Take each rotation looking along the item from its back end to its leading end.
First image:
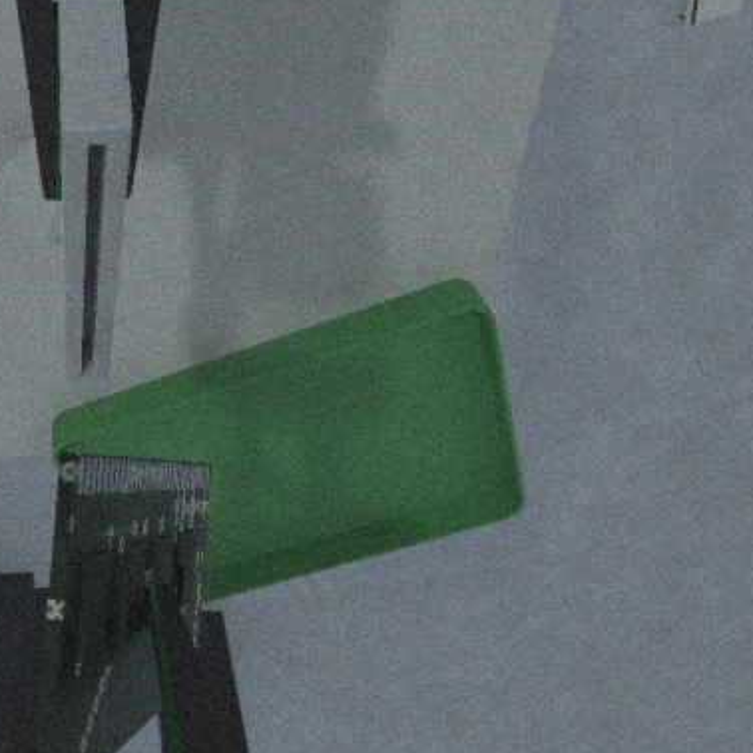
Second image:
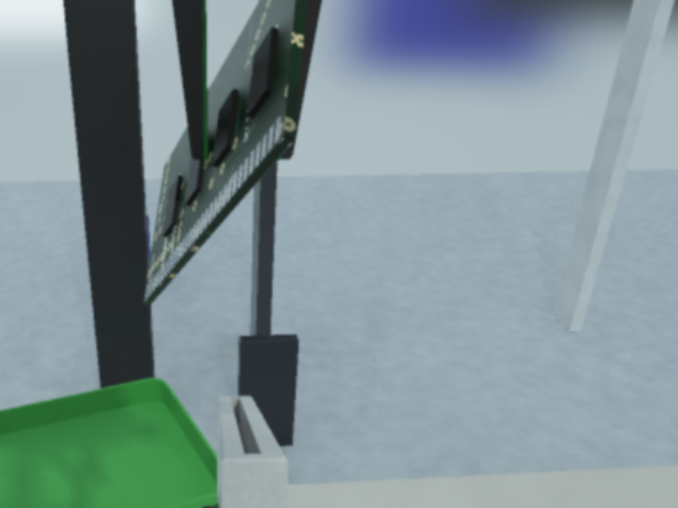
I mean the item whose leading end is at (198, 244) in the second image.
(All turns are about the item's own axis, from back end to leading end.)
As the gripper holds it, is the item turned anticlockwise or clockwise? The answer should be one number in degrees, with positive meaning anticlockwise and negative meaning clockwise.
21
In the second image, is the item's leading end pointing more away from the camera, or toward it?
toward
